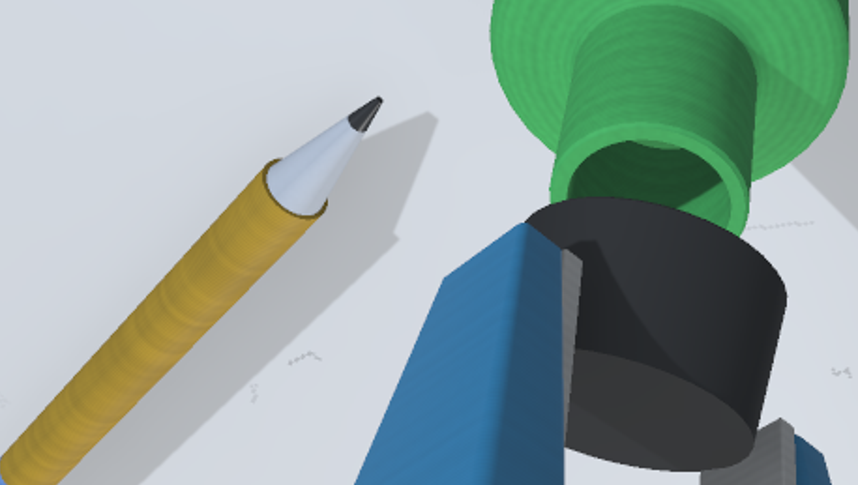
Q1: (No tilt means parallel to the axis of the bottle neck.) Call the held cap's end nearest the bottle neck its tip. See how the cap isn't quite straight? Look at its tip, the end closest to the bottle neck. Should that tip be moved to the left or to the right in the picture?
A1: Left

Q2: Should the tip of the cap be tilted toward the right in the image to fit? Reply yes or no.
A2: no

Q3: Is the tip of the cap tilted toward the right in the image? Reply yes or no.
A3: yes

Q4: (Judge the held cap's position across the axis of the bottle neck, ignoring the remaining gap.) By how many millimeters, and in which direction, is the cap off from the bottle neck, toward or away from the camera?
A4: 2.4 mm toward the camera

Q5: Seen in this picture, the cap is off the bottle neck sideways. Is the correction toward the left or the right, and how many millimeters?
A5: Toward the left, 1.1 mm

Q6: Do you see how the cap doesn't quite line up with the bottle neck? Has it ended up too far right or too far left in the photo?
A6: It's ended up too far right.

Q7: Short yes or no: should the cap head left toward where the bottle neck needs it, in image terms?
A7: Yes

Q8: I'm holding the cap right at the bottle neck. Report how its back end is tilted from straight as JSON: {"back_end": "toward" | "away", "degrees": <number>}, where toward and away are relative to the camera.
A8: {"back_end": "away", "degrees": 18.9}

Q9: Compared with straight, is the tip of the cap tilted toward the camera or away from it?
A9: The tip is tilted 18.9° toward the camera.
